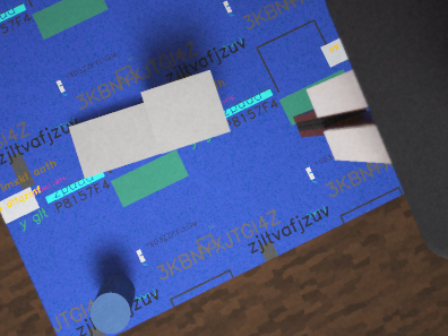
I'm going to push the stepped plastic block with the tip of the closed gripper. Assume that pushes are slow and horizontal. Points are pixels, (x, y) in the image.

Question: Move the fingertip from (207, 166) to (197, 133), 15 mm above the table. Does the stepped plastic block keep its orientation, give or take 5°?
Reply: No.
